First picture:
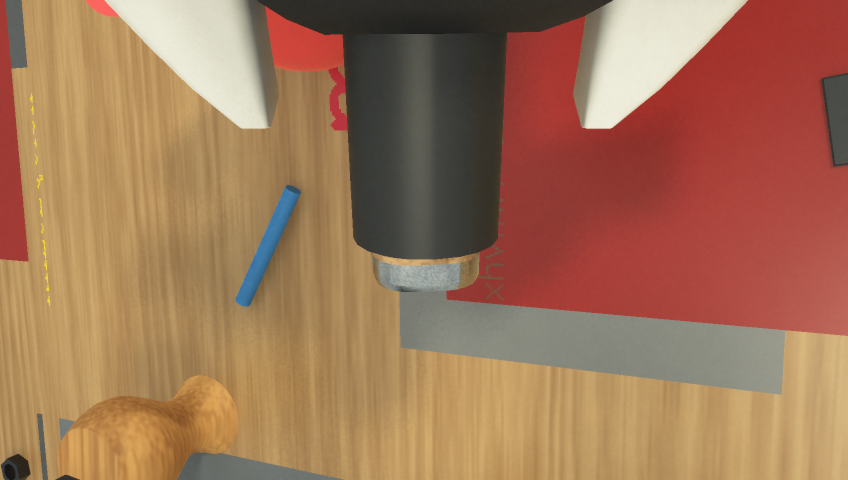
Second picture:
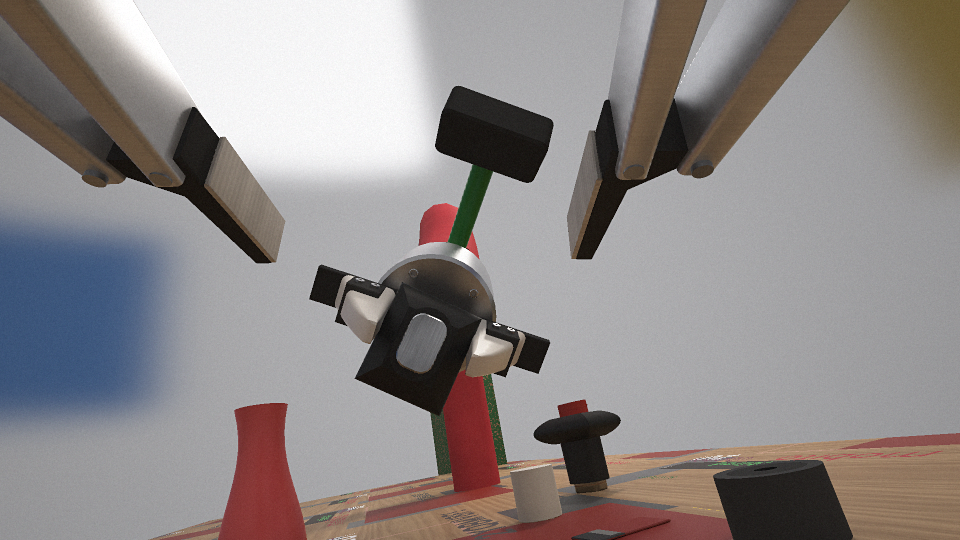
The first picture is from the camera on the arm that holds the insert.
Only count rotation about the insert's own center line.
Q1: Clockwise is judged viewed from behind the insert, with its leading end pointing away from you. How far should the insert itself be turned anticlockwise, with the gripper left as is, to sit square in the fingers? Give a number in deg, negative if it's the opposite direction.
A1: -6

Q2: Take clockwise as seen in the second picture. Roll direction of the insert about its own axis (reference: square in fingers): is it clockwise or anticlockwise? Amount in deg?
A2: 6° clockwise
